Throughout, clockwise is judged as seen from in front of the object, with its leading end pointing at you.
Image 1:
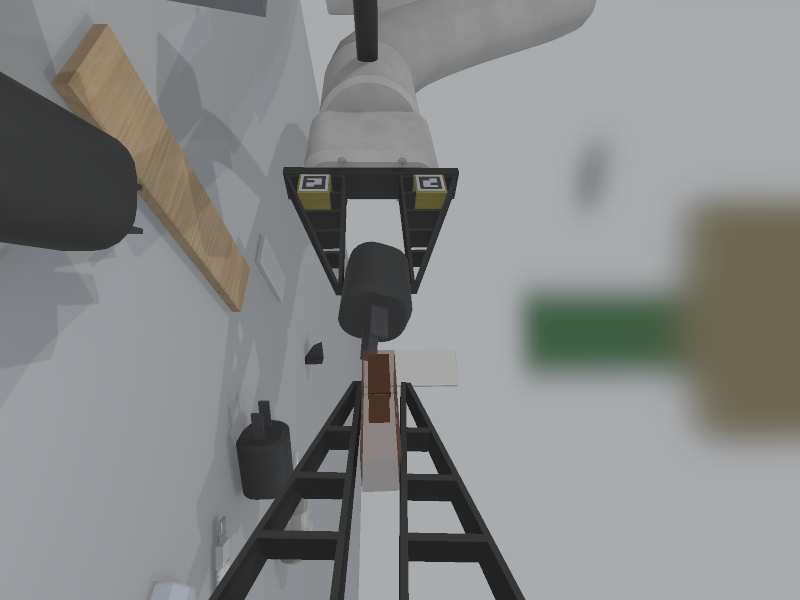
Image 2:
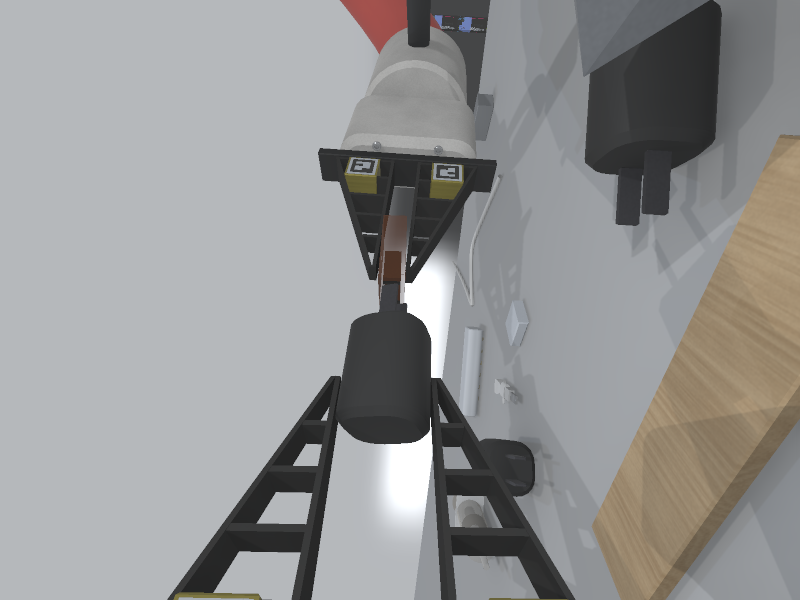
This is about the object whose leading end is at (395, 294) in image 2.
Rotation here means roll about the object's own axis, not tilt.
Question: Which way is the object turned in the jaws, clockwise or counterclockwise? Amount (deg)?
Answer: Clockwise, 17.8 degrees
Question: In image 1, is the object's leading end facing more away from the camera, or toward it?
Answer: Toward
